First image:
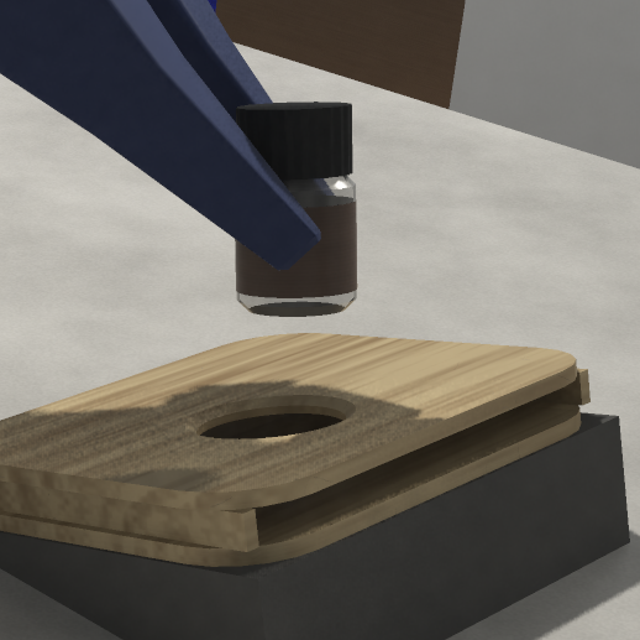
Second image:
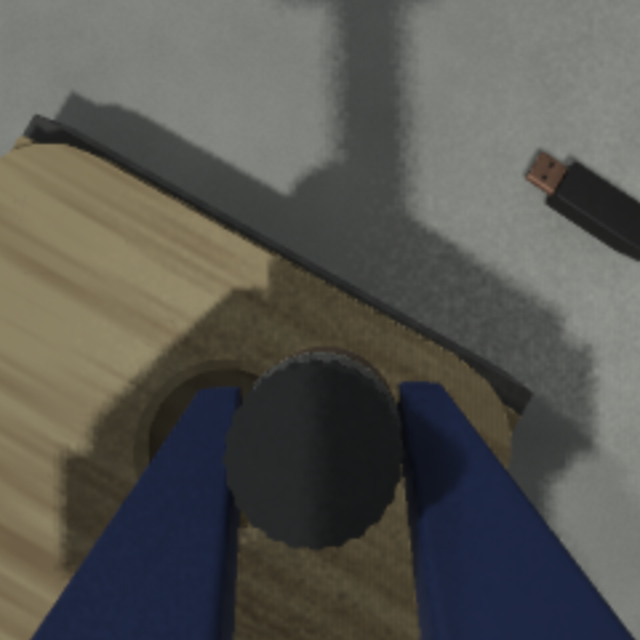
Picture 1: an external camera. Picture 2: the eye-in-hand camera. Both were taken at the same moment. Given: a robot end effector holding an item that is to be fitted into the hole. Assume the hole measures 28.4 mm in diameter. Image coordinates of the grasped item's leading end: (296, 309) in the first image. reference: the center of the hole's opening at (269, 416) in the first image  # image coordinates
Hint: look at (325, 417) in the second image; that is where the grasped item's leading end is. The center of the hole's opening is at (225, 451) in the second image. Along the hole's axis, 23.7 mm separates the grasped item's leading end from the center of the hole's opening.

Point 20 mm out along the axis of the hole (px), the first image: (258, 313)
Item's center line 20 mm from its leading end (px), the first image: (295, 197)
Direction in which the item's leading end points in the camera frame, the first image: [0.04, 0.99, 0.17]
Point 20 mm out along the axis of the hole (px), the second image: (212, 483)
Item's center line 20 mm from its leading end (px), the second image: (319, 436)
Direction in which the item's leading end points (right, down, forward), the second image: [0.05, 0.13, 0.99]
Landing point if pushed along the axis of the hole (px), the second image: (324, 389)
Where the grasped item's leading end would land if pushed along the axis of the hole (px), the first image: (310, 437)
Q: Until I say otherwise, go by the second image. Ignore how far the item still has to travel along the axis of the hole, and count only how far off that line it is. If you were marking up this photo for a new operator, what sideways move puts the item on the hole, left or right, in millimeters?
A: Left, 17 mm
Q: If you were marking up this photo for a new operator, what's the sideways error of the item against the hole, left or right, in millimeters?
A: Right, 17 mm
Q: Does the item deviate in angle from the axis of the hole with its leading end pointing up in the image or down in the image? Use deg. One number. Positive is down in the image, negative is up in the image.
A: 5
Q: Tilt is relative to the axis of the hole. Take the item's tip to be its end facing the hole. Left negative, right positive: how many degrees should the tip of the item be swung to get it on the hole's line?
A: -3°
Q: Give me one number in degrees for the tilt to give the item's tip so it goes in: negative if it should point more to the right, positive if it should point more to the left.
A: +3°
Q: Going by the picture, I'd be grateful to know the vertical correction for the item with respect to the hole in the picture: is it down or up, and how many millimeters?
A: Down, 11 mm
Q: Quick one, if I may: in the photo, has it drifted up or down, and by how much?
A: Up, 11 mm
